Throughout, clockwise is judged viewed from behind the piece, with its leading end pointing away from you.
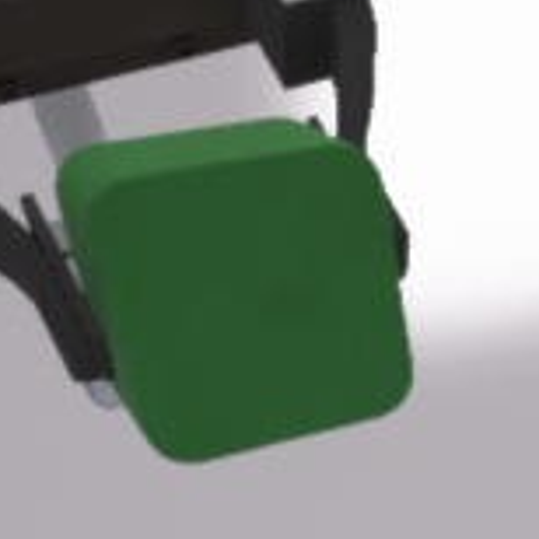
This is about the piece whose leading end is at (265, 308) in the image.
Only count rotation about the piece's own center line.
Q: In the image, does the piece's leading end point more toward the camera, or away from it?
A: Toward

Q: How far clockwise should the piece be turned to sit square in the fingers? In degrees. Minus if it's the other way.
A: 6
